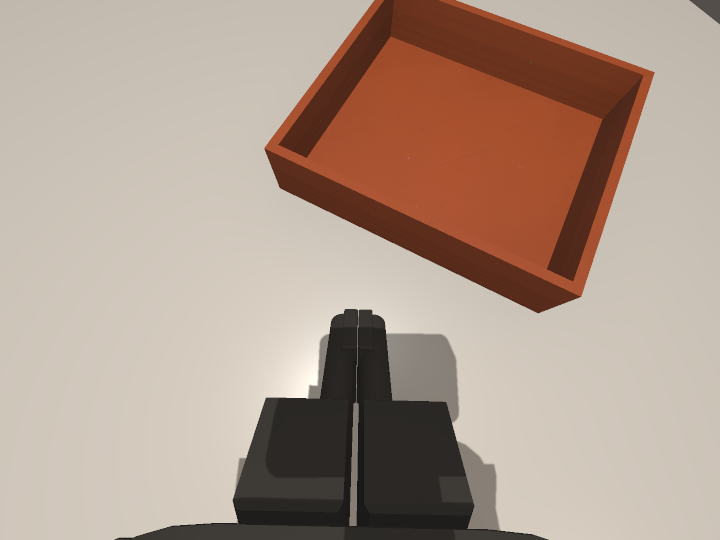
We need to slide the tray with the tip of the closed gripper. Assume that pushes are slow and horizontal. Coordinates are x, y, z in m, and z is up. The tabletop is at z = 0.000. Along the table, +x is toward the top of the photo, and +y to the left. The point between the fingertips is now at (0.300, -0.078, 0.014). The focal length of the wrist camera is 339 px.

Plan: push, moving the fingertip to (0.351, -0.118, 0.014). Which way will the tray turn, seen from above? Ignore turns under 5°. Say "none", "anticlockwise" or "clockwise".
anticlockwise
